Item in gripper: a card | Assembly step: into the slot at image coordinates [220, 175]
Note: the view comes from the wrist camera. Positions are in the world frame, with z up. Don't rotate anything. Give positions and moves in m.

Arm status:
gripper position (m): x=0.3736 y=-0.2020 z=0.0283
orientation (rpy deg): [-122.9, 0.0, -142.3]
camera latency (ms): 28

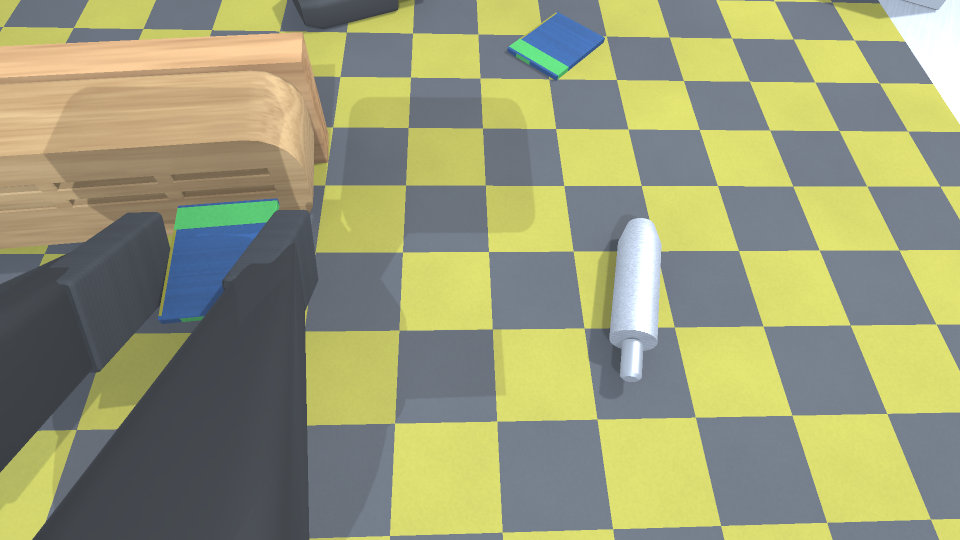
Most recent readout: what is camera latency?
28 ms
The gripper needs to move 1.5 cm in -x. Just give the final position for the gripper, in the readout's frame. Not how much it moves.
x=0.3586 y=-0.2020 z=0.0283
